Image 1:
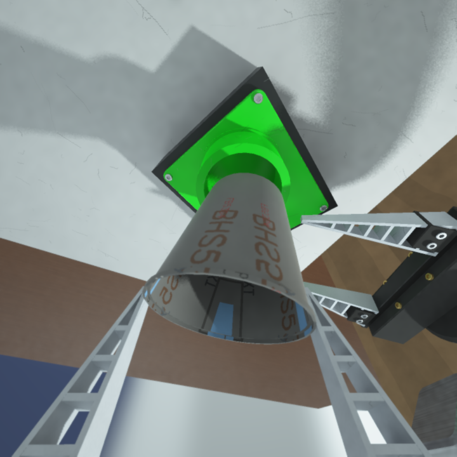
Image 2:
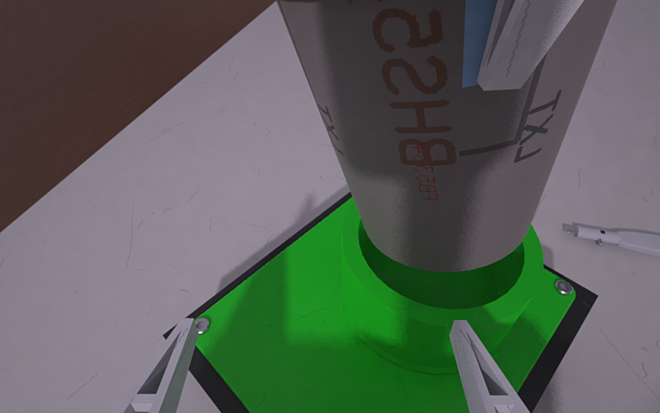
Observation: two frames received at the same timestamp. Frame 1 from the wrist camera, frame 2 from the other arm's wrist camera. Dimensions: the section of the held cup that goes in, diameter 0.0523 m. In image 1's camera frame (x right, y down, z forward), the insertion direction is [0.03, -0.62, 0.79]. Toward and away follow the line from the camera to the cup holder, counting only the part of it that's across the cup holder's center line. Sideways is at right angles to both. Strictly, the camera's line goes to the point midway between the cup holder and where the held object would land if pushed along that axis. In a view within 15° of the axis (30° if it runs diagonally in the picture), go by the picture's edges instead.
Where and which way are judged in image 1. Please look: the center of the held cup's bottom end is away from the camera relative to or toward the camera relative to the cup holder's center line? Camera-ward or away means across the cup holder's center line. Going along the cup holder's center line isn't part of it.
Away
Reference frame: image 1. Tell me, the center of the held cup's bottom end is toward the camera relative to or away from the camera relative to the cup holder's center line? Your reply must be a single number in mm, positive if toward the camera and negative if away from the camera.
-2.5
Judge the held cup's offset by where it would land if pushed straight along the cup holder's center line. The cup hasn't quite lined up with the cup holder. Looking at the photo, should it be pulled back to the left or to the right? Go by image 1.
It should be pulled back to the left.
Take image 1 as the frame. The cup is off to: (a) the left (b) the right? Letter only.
b
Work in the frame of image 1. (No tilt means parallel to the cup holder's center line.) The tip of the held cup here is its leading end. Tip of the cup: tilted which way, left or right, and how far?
9.3° to the right
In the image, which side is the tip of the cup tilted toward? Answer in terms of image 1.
Right
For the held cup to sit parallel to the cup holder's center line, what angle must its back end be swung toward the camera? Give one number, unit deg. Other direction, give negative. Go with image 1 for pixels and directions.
8.2
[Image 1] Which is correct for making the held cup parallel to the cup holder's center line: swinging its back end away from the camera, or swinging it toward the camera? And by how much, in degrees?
Toward, 8.2 degrees
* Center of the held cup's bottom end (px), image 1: [245, 205]
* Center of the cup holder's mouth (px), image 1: [242, 192]
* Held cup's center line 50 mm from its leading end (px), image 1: [234, 266]
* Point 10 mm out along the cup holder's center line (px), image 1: [242, 198]
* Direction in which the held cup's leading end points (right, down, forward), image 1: [0.17, -0.72, 0.67]
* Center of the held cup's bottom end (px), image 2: [441, 210]
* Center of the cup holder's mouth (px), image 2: [438, 235]
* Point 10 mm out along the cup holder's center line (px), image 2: [444, 217]
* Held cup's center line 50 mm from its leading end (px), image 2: [438, 60]
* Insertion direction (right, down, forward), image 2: [0.03, 0.68, 0.73]
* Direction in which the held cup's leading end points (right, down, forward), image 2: [0.20, 0.76, 0.62]
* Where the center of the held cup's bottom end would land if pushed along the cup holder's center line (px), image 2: [433, 239]
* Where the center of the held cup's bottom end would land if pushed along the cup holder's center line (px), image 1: [244, 195]
